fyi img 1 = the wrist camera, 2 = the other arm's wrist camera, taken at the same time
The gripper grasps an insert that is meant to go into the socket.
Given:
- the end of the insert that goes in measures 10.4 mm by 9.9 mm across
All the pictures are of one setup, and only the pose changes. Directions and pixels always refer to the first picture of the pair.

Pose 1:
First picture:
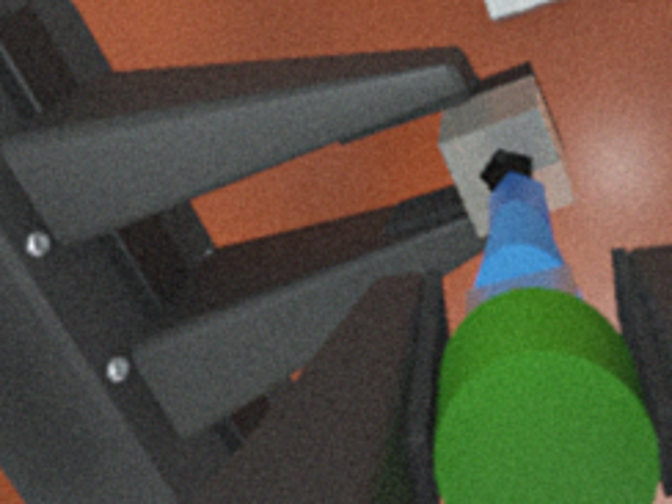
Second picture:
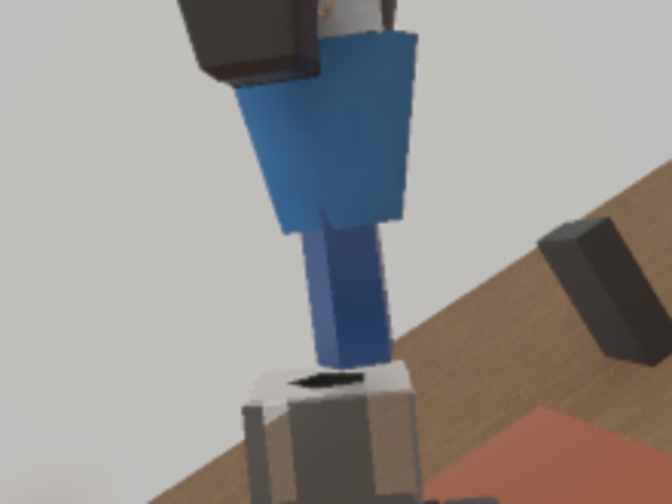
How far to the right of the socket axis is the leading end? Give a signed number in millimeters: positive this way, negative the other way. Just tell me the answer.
+1.4
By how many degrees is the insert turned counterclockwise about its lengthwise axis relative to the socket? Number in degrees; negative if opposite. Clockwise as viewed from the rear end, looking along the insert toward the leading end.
-6
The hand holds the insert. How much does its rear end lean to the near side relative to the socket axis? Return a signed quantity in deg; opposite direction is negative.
+2
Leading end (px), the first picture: (518, 197)
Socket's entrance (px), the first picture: (508, 174)

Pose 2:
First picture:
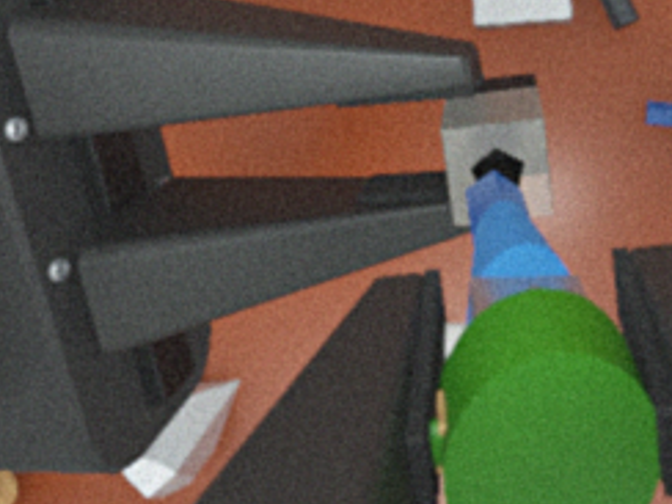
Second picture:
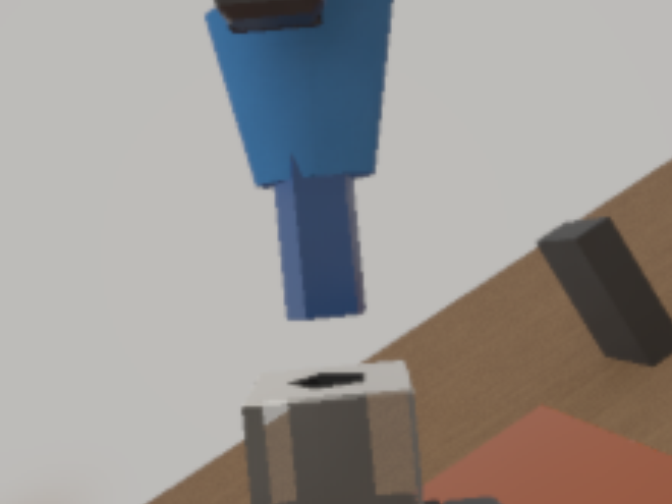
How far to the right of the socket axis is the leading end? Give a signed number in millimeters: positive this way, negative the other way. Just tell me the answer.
-1.2
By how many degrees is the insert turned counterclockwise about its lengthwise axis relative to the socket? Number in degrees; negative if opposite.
-9
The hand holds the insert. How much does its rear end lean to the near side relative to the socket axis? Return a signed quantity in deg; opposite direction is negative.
+1
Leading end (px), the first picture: (492, 197)
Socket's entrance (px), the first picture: (498, 173)

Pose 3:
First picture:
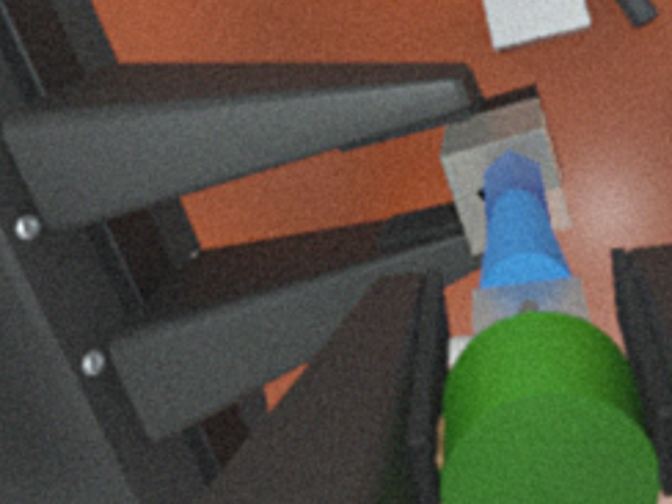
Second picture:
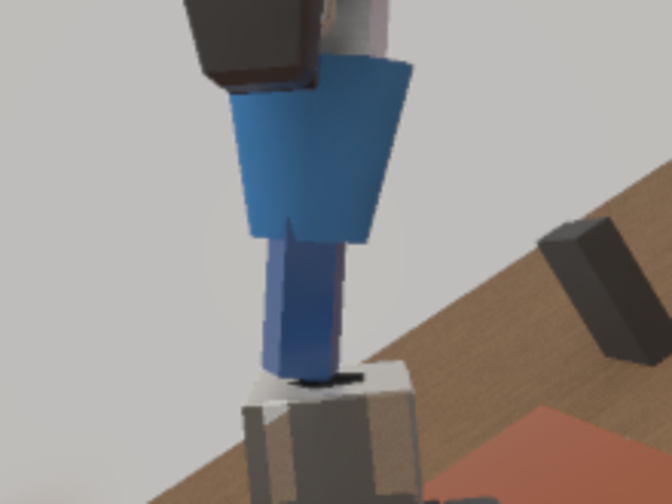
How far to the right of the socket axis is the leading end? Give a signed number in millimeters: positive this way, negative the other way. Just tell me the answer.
+1.0
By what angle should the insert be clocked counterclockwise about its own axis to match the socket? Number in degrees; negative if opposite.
+10
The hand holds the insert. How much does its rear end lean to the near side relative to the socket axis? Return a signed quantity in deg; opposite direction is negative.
-8
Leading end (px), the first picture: (512, 174)
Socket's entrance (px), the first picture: (507, 193)

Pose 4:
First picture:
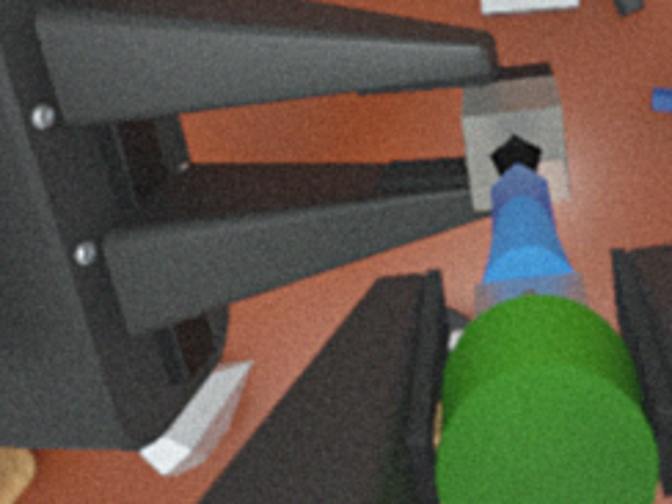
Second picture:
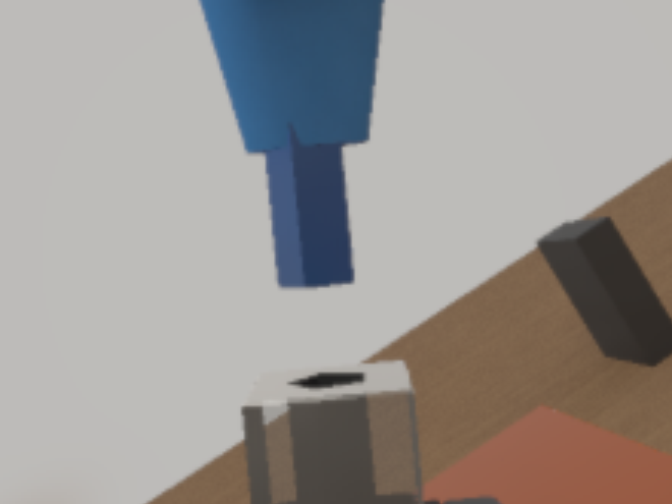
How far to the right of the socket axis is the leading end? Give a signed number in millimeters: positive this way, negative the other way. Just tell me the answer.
0.0
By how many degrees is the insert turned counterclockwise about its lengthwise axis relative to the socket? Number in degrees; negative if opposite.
0
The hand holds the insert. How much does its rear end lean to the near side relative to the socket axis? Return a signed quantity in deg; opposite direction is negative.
0
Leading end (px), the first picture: (519, 189)
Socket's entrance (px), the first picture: (517, 160)
